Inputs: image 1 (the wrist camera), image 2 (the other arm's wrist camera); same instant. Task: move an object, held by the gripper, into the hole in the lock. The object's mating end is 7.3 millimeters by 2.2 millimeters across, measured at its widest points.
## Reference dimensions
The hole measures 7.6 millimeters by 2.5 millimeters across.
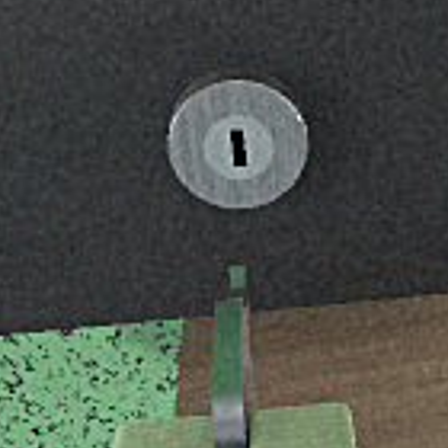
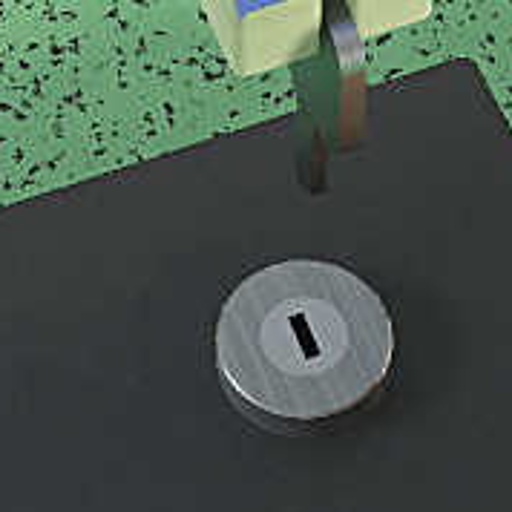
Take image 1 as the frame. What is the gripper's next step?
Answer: It's lined up and straight, so slide it straight in.
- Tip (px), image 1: x=238, y=271
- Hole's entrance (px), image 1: x=238, y=148
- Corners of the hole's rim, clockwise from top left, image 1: x=229, y=130, x=243, y=128, x=247, y=165, x=234, y=166
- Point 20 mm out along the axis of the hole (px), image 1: x=238, y=195
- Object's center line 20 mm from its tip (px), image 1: x=239, y=350
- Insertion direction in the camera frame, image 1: [-0.07, -0.51, 0.86]
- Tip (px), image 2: x=307, y=183
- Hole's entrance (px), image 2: x=304, y=336
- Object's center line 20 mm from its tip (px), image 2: x=310, y=102
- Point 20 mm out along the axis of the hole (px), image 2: x=305, y=272
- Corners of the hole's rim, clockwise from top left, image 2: x=287, y=317, x=302, y=312, x=321, y=354, x=305, y=360
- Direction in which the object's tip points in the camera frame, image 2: [0.02, 0.57, 0.82]
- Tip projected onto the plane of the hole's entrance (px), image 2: x=305, y=335
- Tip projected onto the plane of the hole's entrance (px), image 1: x=239, y=147
